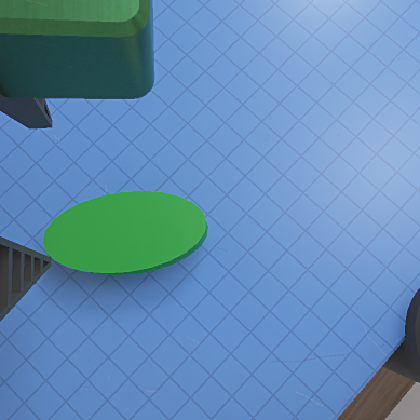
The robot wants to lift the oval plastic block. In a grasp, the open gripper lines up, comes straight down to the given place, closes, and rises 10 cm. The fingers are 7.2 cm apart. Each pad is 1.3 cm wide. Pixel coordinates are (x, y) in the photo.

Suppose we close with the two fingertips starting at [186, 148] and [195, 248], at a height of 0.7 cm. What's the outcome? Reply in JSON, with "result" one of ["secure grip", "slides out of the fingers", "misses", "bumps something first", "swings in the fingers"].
{"result": "bumps something first"}
